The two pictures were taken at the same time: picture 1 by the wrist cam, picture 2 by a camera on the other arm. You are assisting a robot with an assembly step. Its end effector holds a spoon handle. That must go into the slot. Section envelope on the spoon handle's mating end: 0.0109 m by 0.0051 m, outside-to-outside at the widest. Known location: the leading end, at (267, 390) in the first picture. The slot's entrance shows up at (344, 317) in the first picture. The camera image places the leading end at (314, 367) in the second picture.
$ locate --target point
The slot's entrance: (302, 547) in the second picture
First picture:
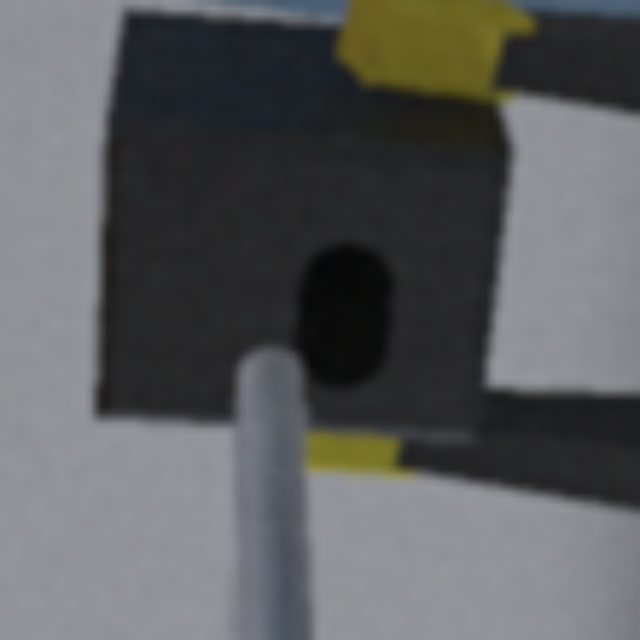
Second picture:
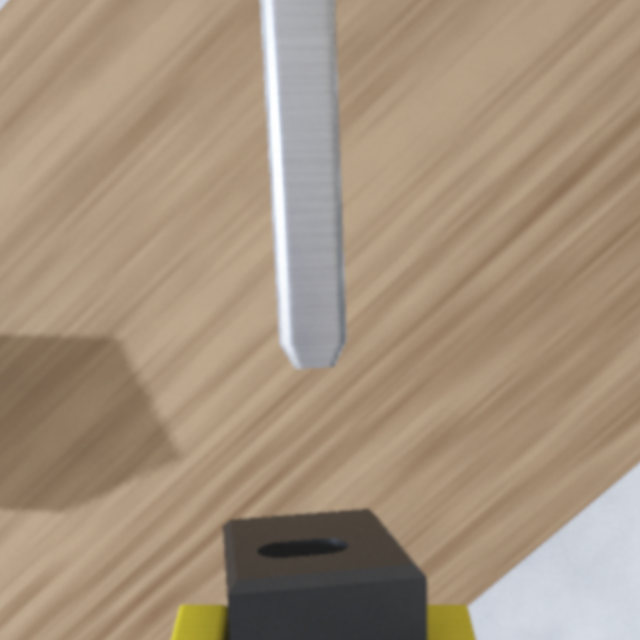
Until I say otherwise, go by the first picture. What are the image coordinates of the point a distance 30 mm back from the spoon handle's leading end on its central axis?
(269, 558)
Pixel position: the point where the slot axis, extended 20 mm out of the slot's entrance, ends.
(351, 405)
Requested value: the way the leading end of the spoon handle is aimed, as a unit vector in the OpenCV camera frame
[-0.03, -0.50, 0.87]
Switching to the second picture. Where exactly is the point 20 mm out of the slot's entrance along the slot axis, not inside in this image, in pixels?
(296, 423)
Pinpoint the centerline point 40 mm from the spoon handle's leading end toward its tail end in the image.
(302, 91)
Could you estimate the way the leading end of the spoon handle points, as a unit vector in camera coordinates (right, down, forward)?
[0.04, 0.97, 0.26]
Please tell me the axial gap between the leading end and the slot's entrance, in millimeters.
27.7 mm
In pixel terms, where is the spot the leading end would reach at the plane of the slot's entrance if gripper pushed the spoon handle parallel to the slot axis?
(322, 532)
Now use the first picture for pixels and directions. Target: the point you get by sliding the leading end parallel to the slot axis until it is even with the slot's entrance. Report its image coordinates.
(266, 269)
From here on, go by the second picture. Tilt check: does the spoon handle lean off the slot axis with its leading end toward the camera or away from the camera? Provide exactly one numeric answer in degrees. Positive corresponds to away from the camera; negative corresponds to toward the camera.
0
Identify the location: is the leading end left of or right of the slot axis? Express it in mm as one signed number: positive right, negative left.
+3.3
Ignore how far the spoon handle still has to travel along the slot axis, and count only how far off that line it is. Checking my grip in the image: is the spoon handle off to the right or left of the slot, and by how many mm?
Right, 3.3 mm
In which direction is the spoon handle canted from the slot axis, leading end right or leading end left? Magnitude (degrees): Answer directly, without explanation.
0°
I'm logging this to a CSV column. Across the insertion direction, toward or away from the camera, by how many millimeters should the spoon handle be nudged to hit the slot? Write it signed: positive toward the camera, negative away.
7.9
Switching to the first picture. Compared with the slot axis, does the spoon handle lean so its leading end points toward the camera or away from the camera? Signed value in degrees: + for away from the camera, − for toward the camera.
0
